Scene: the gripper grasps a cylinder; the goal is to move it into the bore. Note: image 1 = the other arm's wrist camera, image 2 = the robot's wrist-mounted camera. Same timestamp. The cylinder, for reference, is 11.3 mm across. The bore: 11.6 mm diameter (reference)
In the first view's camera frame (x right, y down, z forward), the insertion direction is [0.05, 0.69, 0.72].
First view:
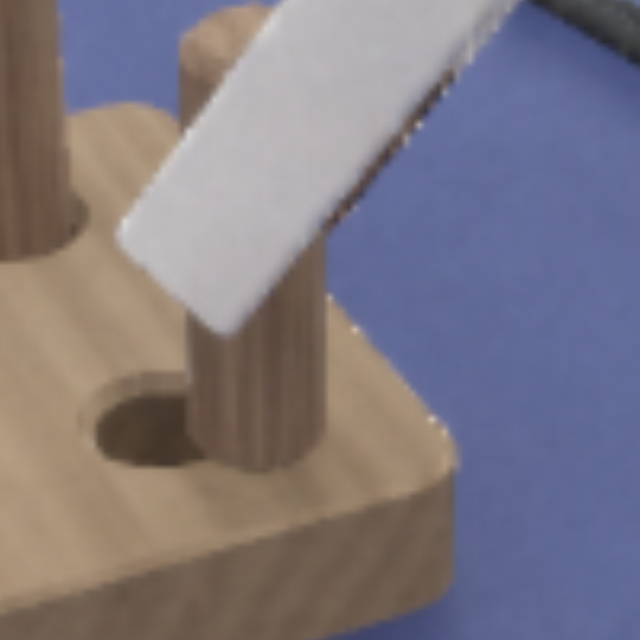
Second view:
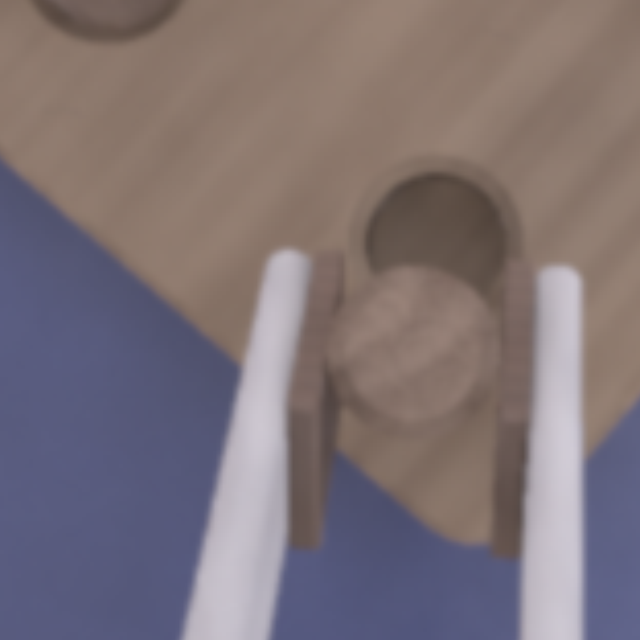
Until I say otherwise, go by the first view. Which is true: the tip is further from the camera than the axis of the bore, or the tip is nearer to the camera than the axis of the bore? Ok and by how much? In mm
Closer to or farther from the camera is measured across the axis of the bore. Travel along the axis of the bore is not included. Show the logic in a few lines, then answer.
Tip at (257, 439), bore at (162, 418)
Gap along the axis ≈ 0.5 mm
Pushed straight in, it lands at (257, 444)
Its miss has a component of 30.7 px nearer to the camera
Scale that way ≈ 6.96 px/mm
Offset = 30.7 / 6.96 = 4.4 mm
=> nearer, 4.4 mm

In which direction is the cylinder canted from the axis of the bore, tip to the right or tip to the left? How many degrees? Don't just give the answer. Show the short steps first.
Tip at (257, 439)
30 mm back along its center line: (253, 107)
If it were straight, that would be at (247, 106)
The difference has a component of 6.0 px to the right
At about 13.2 px/mm, that's 6.0 / 13.2 = 0.5 mm
Its top leans asin(0.5 / 30) = 1° that way, so its tip points to the left
=> left, 1°

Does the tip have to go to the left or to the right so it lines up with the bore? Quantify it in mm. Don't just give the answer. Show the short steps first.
Tip at (257, 439), bore at (162, 418)
Gap along the axis ≈ 0.5 mm
Pushed straight in, it lands at (257, 444)
Its miss has a component of 94.0 px to the right
Scale that way ≈ 12.09 px/mm
Offset = 94.0 / 12.09 = 7.8 mm
=> left, 7.8 mm

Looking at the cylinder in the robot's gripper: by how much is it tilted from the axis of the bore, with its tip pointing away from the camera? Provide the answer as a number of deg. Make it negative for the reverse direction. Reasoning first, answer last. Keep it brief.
If it were straight, the cylinder would be seen about 56° from end-on
It's seen about 55° from end-on
Its top leans 56 - 55 = 1° nearer to the camera, so its tip points further from the camera
=> +1
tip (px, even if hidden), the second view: (430, 352)
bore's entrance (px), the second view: (435, 242)
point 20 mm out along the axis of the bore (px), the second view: (427, 224)
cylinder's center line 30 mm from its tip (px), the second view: (416, 353)
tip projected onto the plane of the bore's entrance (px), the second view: (430, 352)

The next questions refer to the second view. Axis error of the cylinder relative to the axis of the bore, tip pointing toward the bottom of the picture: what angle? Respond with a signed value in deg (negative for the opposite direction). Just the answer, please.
-1
